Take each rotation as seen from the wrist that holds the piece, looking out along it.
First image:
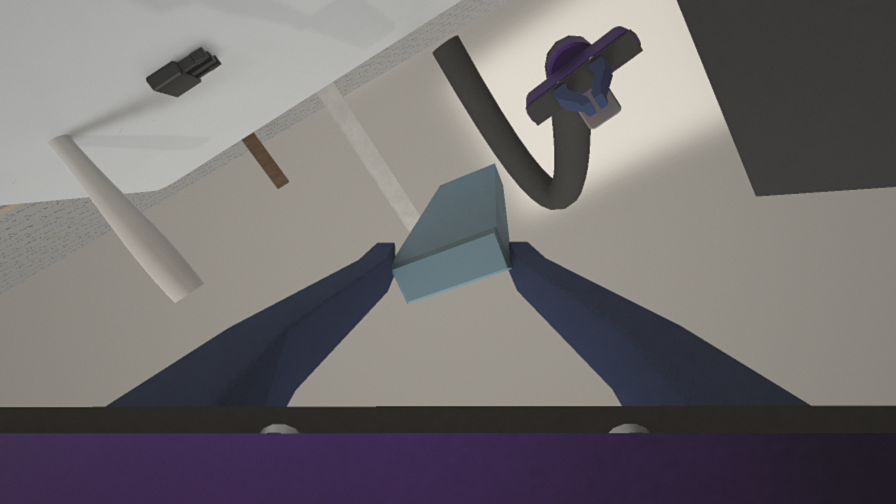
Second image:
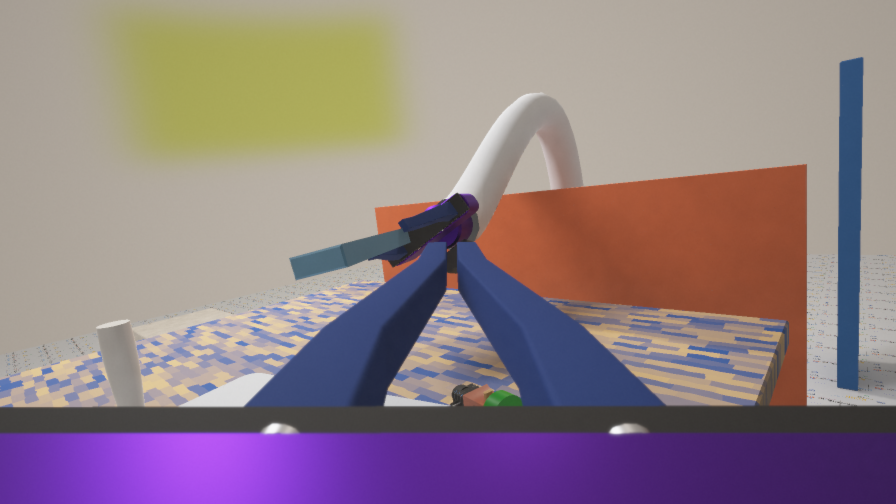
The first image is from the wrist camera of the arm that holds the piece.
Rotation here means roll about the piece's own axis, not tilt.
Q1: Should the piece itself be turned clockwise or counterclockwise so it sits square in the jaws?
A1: Clockwise
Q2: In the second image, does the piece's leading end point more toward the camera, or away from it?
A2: Toward
